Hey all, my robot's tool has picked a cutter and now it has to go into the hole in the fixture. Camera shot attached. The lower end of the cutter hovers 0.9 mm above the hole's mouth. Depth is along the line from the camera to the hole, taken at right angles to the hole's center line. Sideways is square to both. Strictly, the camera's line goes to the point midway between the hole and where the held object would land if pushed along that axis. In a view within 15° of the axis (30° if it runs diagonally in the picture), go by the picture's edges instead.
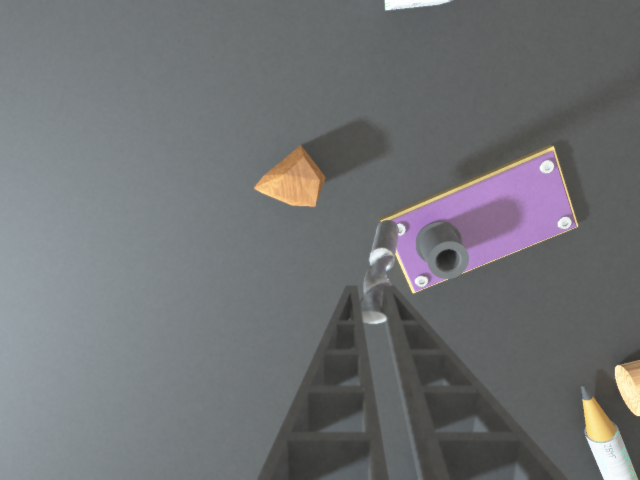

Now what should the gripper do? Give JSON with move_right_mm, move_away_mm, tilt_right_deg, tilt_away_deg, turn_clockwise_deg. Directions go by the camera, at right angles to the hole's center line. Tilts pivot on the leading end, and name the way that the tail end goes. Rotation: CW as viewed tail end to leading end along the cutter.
{"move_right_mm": 18.6, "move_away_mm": 27.1, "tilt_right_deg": 9, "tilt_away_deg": 5, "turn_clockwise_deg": 0}
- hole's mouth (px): (448, 260)
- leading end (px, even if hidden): (388, 229)
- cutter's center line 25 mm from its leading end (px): (384, 249)
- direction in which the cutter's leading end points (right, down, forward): [0.18, -0.35, 0.92]
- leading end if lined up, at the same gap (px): (448, 261)
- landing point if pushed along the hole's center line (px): (387, 228)
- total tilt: 11°
